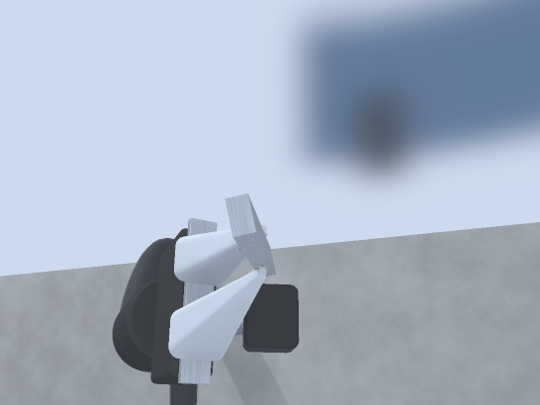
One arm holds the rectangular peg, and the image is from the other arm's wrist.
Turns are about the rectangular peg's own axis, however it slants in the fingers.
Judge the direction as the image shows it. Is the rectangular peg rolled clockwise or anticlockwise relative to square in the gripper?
anticlockwise
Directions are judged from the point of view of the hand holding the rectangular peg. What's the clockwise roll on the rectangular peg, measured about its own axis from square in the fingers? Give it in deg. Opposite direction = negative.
12
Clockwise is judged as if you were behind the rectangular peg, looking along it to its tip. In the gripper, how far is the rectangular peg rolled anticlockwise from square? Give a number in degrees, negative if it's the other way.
-12
